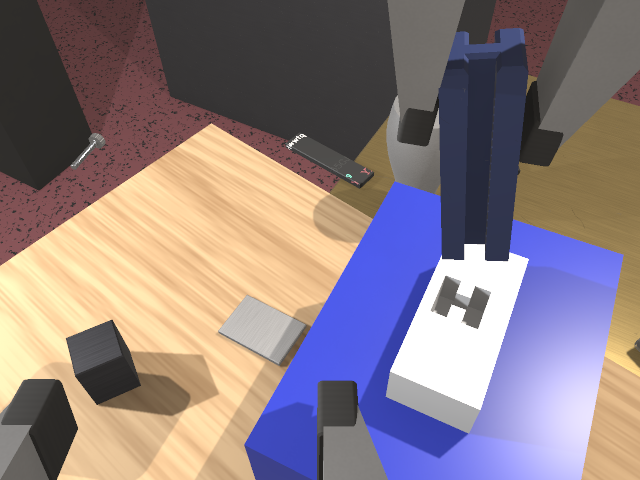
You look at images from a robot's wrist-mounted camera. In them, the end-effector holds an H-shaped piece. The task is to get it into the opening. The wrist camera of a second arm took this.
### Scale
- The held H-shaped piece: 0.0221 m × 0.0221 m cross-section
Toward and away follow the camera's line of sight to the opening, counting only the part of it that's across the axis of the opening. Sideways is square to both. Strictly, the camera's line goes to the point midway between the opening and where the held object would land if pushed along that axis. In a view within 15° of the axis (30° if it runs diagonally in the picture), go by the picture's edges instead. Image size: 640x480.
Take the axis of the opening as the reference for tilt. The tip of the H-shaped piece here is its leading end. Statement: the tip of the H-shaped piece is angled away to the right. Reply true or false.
true

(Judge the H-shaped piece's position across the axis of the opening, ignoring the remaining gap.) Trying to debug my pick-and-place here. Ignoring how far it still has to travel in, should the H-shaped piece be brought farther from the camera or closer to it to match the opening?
Farther

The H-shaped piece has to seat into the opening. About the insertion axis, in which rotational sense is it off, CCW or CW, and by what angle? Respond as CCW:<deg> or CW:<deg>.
CCW:15.9

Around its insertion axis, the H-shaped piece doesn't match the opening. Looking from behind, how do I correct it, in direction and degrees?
Clockwise by 15.9°

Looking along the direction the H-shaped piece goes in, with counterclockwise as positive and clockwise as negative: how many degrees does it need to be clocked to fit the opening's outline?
-15.9°

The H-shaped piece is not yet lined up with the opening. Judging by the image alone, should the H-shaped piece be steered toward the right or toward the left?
Toward the right
